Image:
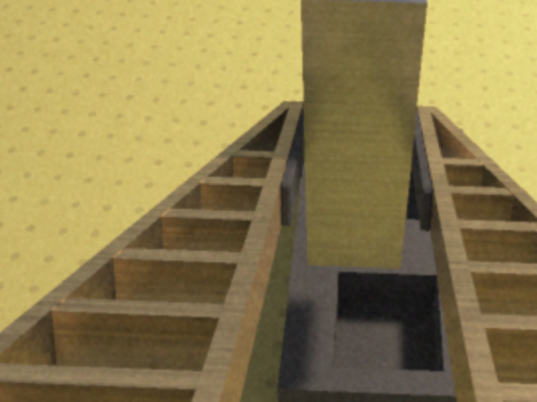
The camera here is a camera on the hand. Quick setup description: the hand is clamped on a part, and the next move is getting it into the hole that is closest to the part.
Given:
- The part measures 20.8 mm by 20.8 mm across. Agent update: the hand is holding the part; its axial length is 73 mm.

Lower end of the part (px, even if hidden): (355, 230)
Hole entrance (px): (388, 318)
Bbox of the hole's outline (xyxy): [332, 271, 444, 371]
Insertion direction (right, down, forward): [-0.03, 0.79, 0.61]
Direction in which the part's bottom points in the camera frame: [-0.03, 0.79, 0.61]
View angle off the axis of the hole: 32°
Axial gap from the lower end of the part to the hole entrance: 27.7 mm
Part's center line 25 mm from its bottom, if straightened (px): (358, 156)

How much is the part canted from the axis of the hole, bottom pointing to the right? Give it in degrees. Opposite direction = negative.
0

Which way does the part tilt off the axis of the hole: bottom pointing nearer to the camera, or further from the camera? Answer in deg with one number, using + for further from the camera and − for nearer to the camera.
0

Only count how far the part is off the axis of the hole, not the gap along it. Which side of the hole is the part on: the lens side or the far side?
the far side

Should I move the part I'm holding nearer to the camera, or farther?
I should move it nearer.
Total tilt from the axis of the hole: 0°
